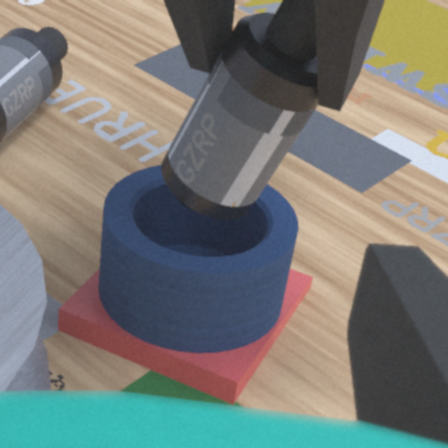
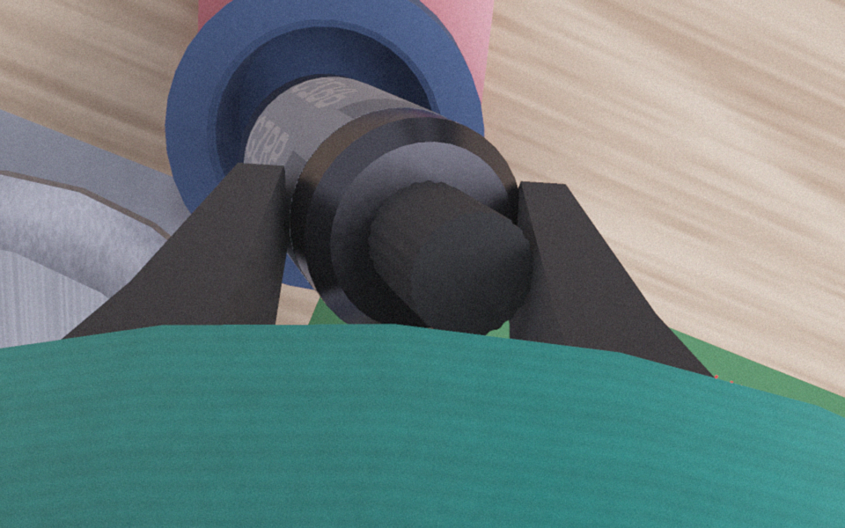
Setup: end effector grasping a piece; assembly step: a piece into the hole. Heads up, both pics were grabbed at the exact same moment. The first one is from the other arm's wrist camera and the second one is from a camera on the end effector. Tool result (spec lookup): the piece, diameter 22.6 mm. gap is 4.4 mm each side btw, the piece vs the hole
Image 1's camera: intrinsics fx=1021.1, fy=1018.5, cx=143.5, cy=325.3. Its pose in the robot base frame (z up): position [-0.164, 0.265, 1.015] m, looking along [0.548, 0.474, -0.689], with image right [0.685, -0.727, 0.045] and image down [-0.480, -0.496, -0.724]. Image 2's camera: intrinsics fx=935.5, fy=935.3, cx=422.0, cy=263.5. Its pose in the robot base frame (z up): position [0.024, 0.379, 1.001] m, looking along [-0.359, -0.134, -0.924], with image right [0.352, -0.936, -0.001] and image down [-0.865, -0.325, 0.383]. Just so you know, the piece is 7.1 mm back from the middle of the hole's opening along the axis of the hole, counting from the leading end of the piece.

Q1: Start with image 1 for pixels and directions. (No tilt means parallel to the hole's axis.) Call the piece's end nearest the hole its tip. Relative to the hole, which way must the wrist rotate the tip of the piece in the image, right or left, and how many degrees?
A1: Right, 19 degrees

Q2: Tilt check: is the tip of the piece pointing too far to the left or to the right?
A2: left

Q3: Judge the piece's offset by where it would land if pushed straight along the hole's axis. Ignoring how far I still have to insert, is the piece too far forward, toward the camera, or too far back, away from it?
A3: It's too far forward.

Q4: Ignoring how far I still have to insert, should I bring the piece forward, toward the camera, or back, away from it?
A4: I should bring it back.

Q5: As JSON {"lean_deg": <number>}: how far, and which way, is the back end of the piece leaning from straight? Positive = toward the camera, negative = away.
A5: {"lean_deg": 5}

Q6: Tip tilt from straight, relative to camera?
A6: 5° away from the camera.
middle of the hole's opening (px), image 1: (201,213)
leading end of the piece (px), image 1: (203,189)
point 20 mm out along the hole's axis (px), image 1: (211,137)
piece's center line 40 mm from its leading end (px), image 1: (288,46)
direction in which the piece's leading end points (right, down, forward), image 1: [-0.38, 0.62, 0.68]
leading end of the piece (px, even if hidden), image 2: (320,156)
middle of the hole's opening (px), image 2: (325,140)
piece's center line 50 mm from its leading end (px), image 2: (459,265)
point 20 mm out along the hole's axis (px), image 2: (310,172)
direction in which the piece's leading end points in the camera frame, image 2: [-0.34, -0.29, 0.89]
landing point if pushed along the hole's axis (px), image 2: (325,146)
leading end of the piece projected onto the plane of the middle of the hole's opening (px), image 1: (199,215)

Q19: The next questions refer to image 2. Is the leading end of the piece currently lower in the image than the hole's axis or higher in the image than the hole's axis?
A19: lower
